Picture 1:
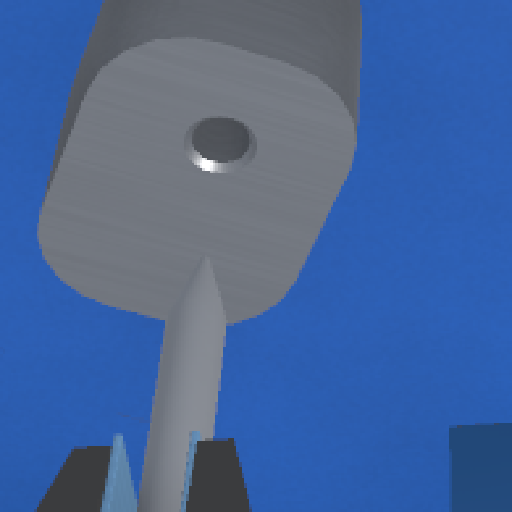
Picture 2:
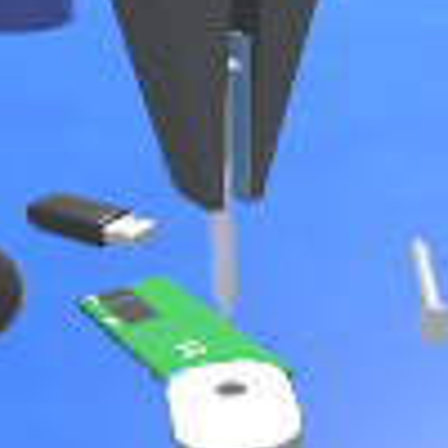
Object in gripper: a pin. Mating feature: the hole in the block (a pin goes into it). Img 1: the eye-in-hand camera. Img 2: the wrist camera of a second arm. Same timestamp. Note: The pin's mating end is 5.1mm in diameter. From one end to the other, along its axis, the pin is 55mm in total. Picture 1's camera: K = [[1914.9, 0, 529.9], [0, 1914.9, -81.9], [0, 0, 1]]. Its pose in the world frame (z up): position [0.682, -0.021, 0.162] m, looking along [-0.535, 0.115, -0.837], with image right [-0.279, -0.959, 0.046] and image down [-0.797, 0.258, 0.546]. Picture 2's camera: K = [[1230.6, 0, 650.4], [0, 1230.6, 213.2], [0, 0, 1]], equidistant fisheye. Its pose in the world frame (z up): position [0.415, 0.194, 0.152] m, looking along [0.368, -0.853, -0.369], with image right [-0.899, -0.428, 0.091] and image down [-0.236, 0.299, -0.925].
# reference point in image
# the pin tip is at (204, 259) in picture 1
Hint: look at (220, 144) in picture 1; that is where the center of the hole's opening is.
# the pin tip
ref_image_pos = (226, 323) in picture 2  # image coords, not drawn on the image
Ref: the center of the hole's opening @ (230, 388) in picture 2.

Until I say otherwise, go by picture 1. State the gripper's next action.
It's lined up and straight, so slide it straight in.
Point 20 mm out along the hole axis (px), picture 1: (199, 294)
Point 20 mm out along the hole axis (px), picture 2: (225, 303)
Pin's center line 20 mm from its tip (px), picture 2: (221, 233)
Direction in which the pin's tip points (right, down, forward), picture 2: [-0.09, 0.92, 0.37]
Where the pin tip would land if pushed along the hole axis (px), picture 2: (231, 389)
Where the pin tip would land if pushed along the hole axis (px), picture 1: (220, 146)

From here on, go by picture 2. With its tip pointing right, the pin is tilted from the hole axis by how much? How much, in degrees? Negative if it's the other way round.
0
